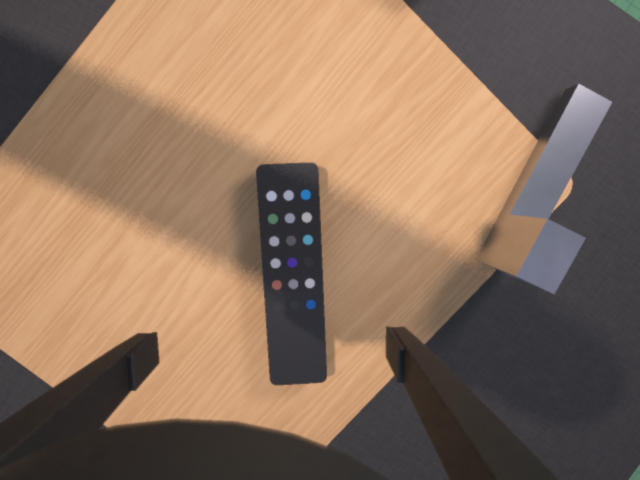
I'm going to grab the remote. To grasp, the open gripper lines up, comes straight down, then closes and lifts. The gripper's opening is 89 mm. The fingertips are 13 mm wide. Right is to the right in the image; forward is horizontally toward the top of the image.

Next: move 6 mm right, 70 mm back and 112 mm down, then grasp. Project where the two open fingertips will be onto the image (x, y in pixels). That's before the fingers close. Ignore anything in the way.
(237, 370) and (357, 366)

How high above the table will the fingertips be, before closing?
22 mm

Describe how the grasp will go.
The fingers miss it, and close on air.
